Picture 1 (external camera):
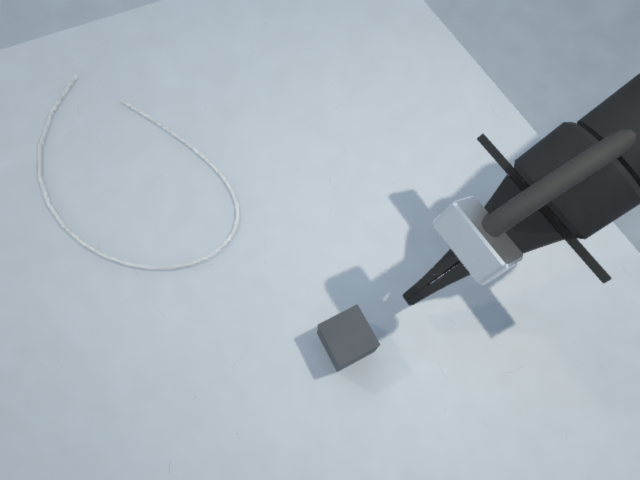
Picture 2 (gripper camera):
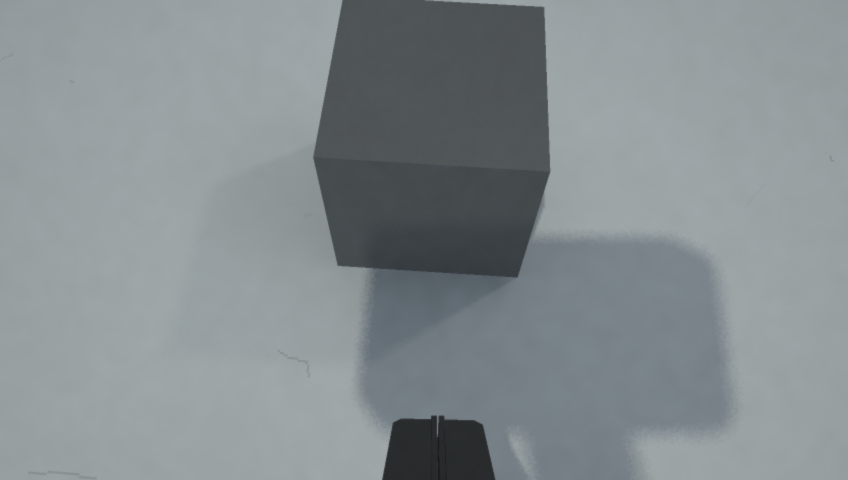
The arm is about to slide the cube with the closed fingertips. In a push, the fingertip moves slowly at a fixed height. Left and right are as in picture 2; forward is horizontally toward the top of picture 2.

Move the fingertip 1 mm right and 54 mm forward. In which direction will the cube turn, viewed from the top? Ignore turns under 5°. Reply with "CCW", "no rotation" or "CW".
no rotation
